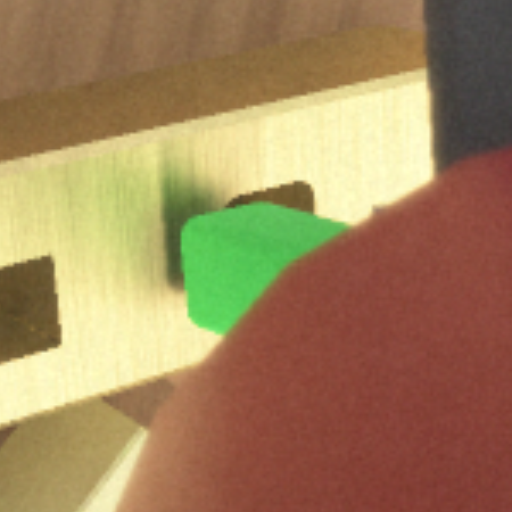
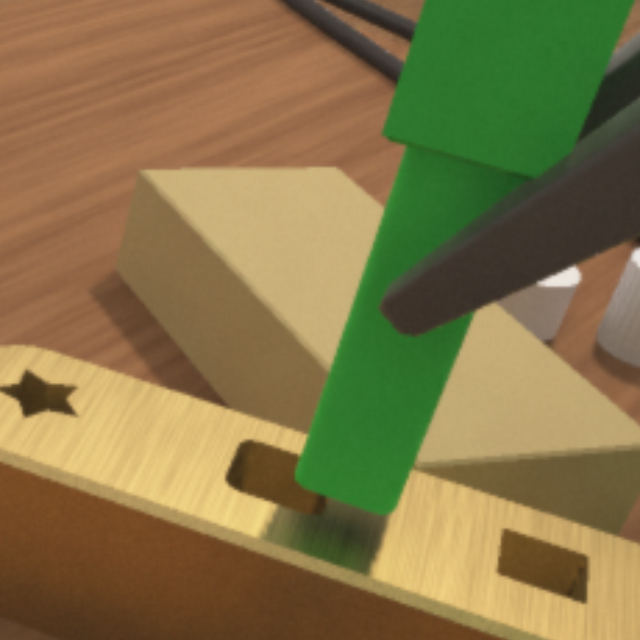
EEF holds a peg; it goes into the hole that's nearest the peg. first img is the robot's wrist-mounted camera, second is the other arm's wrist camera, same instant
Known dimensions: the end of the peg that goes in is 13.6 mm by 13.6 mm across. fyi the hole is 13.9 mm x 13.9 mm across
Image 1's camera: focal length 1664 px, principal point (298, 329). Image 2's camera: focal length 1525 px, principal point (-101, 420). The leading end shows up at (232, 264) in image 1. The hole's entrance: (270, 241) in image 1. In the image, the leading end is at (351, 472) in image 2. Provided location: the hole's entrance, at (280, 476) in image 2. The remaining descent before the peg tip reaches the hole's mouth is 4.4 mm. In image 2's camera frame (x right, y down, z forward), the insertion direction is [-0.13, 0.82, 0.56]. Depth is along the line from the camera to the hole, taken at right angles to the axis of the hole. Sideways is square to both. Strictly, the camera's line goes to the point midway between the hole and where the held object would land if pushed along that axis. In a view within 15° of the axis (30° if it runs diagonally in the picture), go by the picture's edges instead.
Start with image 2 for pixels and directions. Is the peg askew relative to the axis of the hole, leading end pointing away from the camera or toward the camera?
away
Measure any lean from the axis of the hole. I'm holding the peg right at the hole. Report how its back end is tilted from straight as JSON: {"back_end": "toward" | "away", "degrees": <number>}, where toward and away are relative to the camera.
{"back_end": "toward", "degrees": 5.1}
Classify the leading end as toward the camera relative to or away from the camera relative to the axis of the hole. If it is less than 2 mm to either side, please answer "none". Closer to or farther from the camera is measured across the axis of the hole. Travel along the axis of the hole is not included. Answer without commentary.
none
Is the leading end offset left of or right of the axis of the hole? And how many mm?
right, 9 mm
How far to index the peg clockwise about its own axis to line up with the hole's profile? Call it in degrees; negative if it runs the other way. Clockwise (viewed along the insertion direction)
-1.8
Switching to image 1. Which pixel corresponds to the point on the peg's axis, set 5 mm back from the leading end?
(256, 272)
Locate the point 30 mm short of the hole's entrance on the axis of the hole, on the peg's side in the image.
(425, 308)
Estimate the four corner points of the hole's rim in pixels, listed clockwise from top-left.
(220, 200), (313, 176), (318, 280), (227, 307)
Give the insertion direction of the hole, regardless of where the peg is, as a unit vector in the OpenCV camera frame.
[-0.58, -0.28, 0.76]
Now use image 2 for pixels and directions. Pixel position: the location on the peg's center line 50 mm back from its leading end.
(475, 140)
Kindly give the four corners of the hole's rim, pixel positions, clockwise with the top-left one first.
(242, 435), (338, 467), (322, 520), (221, 485)
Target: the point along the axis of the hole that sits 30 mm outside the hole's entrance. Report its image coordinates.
(345, 286)
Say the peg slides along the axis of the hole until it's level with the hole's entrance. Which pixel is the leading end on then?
(342, 498)
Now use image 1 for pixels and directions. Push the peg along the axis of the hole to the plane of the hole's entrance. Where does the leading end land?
(212, 255)
